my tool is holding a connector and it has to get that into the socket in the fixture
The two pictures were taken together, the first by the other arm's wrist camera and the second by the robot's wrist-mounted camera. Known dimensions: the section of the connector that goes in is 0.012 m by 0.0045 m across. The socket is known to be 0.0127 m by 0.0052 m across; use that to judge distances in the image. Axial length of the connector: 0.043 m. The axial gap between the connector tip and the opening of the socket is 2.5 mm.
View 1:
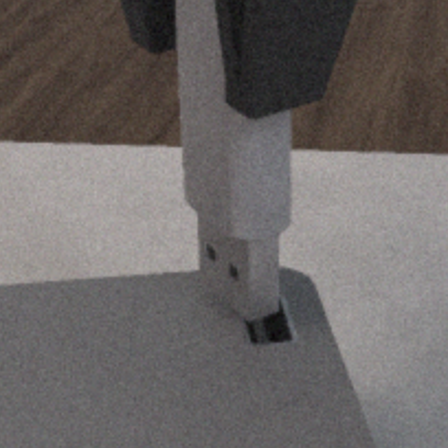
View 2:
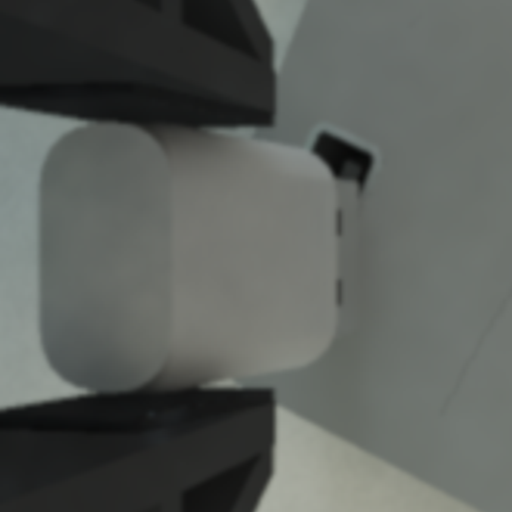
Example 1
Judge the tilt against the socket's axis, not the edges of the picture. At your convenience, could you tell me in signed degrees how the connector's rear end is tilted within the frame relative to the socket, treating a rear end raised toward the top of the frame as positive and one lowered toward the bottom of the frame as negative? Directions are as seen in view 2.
+5°

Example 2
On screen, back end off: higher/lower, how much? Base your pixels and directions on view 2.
Higher, 5°

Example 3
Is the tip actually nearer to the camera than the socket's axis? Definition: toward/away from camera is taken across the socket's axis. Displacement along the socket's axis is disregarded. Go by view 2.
Yes

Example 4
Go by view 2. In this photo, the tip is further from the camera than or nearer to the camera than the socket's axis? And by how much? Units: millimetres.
Nearer, 1.1 mm

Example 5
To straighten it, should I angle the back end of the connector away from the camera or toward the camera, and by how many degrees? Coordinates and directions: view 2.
Away from the camera, 4 degrees

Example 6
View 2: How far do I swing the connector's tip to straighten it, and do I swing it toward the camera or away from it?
4°, toward the camera

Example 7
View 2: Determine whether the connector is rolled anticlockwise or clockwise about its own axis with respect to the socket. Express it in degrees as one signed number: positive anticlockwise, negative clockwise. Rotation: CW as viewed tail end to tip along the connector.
25

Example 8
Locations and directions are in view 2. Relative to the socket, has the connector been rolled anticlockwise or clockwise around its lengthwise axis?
Anticlockwise
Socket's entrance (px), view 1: (265, 319)
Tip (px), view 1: (238, 296)
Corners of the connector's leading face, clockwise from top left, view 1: (198, 280), (228, 270), (279, 312), (249, 323)
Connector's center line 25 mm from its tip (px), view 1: (234, 115)
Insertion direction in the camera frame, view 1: [0.02, 0.90, 0.45]
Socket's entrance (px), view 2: (318, 214)
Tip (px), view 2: (331, 257)
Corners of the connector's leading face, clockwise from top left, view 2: (304, 181), (358, 181), (358, 334), (304, 333)
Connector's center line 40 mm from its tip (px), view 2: (126, 257)
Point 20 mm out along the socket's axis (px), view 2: (219, 235)
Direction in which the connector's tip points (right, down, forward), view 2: [0.27, 0.00, 0.96]
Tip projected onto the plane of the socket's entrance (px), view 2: (342, 254)
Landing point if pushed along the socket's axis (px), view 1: (239, 313)
